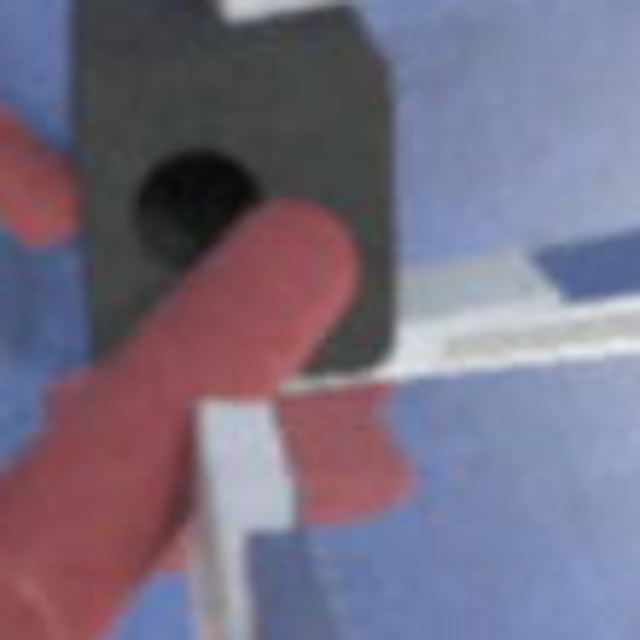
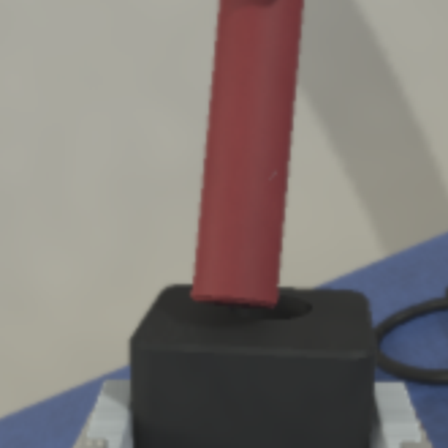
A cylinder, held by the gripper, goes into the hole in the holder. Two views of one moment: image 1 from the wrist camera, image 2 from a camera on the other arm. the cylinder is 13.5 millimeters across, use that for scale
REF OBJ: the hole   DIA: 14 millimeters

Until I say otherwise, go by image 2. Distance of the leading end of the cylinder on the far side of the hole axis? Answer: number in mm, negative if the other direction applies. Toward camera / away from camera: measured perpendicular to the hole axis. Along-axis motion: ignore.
-8.7
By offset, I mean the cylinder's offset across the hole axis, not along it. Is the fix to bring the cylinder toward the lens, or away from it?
Away from the lens, 8.7 mm.
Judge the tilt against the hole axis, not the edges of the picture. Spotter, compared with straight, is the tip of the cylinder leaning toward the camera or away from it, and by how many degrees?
Toward the camera, 22°
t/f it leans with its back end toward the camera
false
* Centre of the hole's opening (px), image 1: (198, 212)
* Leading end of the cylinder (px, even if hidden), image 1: (293, 262)
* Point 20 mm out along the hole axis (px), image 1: (213, 284)
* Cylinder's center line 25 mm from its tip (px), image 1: (219, 350)
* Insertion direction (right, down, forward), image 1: [0.03, -0.37, 0.93]
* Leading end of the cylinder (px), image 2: (233, 304)
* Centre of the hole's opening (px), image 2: (270, 306)
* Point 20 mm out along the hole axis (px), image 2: (272, 186)
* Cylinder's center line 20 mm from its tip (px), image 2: (245, 177)
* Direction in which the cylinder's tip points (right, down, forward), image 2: [-0.09, 1.00, -0.03]
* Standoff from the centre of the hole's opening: 3.0 mm
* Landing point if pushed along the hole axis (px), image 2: (233, 323)
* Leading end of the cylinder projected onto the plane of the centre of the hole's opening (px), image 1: (289, 251)
